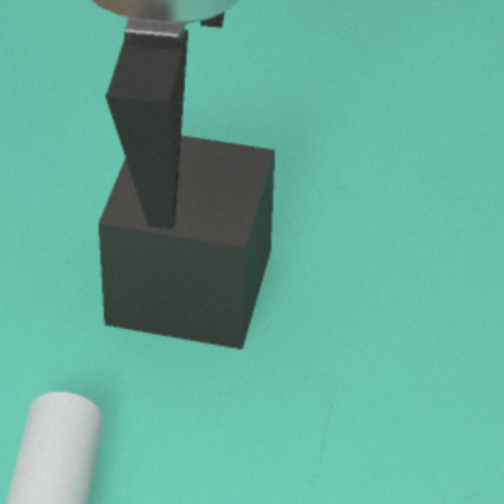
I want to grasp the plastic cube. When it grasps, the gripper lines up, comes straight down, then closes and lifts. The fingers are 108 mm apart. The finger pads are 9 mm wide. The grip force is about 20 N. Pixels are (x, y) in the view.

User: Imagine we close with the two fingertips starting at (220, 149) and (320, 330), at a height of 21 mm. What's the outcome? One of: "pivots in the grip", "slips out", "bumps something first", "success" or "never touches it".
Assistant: slips out
